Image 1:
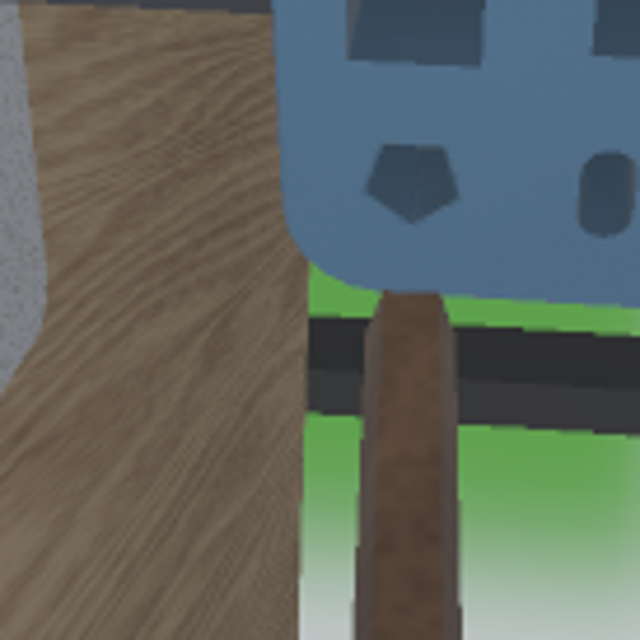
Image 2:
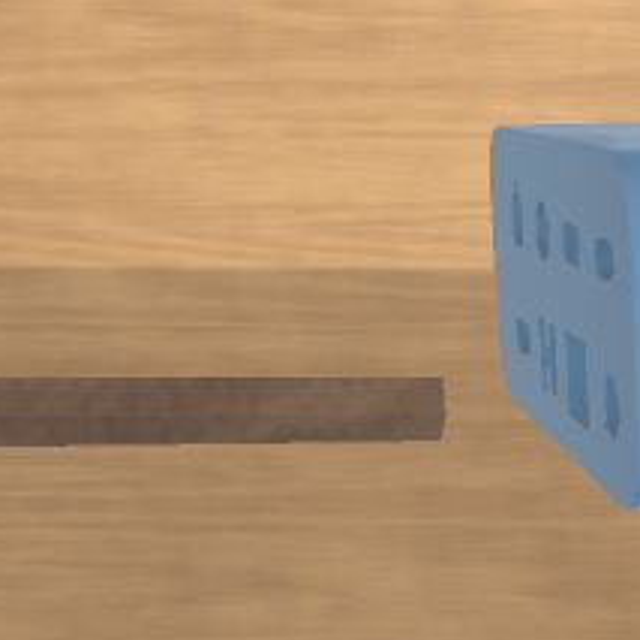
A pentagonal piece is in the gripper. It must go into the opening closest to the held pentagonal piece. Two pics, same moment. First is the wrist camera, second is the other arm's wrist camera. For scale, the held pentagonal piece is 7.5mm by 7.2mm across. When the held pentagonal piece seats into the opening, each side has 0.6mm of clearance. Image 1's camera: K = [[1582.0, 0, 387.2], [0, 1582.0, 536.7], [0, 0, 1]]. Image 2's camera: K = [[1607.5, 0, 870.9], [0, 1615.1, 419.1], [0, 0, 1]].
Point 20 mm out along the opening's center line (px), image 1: [390, 314]
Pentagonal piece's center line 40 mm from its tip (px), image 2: [61, 409]
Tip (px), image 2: [440, 407]
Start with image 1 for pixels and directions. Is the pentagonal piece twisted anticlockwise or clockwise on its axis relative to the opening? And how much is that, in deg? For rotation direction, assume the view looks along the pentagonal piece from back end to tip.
0°
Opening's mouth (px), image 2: [610, 405]
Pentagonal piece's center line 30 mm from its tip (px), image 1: [407, 585]
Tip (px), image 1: [410, 322]
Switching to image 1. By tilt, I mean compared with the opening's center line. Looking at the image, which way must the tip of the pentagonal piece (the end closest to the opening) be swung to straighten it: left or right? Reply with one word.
right
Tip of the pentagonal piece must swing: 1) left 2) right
2
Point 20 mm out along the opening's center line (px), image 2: [444, 420]
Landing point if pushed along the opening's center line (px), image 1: [430, 188]
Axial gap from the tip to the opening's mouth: 20.4 mm
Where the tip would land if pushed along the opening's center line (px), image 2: [610, 392]
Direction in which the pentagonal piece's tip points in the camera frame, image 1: [0.02, -0.71, 0.71]
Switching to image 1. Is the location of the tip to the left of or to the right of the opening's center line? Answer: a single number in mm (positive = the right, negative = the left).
1.8
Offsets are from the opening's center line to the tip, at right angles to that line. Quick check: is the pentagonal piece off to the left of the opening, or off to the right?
It's off to the right.
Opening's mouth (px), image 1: [412, 183]
